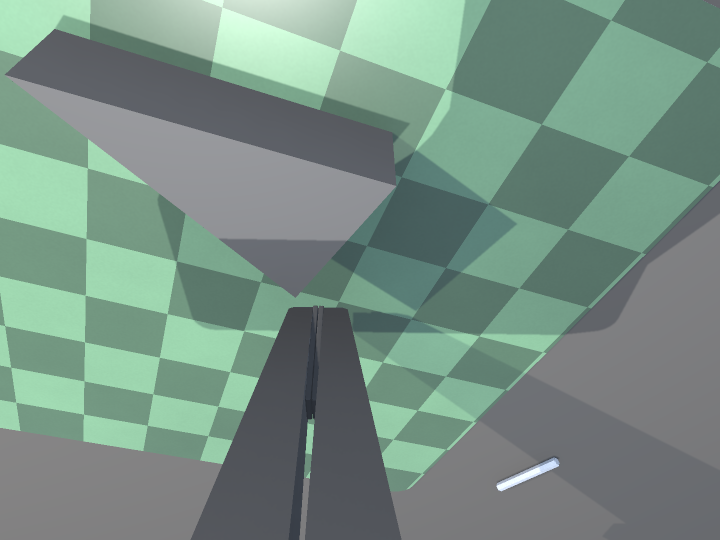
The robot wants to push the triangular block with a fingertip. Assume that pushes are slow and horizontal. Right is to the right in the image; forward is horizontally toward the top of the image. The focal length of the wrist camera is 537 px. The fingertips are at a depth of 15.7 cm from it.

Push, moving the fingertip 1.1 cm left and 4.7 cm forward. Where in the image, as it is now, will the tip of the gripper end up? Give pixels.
[261, 182]

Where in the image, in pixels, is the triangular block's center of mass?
[254, 170]

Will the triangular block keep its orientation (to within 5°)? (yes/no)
yes

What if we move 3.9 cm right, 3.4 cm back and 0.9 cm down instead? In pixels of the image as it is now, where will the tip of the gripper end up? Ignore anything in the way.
[437, 360]
